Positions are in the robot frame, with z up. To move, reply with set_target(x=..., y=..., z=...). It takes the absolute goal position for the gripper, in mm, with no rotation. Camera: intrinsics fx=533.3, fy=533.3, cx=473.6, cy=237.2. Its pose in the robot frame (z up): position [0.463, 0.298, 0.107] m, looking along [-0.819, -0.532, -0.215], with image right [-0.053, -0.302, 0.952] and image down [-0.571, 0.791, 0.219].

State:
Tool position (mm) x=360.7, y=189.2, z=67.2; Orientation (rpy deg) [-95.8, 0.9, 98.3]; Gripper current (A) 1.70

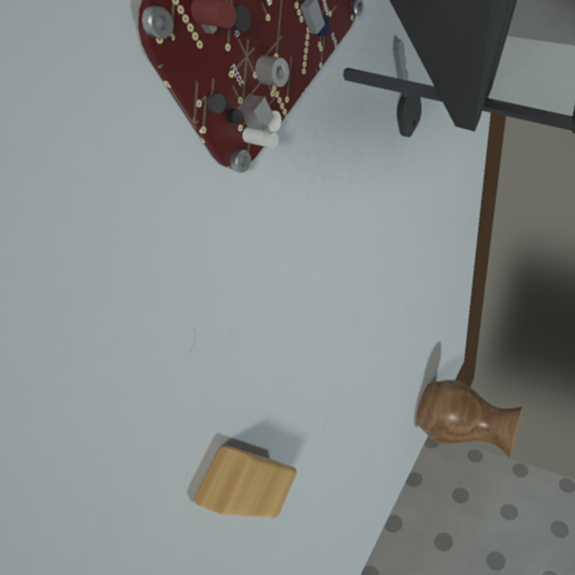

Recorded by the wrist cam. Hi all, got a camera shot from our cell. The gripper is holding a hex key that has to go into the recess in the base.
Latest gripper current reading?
1.70 A
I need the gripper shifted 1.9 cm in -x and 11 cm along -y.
set_target(x=341.7, y=79.2, z=67.2)
